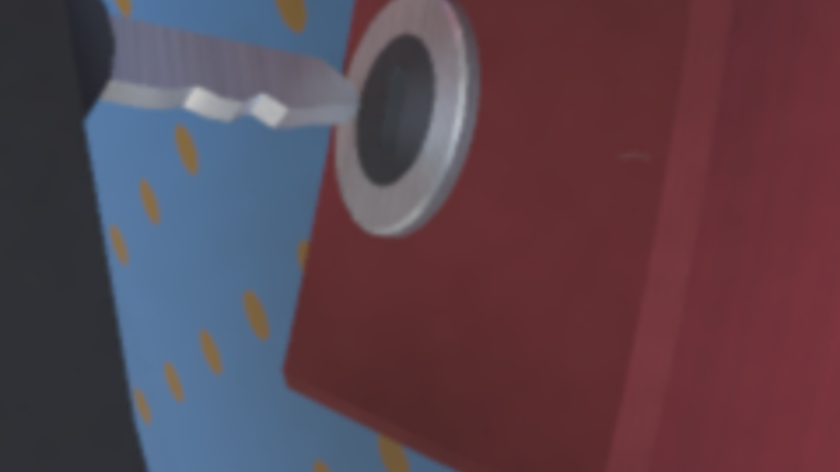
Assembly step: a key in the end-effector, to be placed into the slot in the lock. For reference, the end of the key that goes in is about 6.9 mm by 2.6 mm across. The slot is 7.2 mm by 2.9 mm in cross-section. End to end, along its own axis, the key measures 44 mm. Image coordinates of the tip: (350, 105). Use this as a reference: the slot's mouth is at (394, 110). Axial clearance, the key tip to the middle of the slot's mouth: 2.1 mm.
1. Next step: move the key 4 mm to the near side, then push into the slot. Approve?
No. Turn the key 40° clockwise, as seen from its back end. Then make that move, and guide it straight in.
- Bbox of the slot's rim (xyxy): [377, 67, 410, 154]
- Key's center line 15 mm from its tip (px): (188, 73)
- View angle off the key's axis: 63°
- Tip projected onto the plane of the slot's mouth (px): (371, 109)
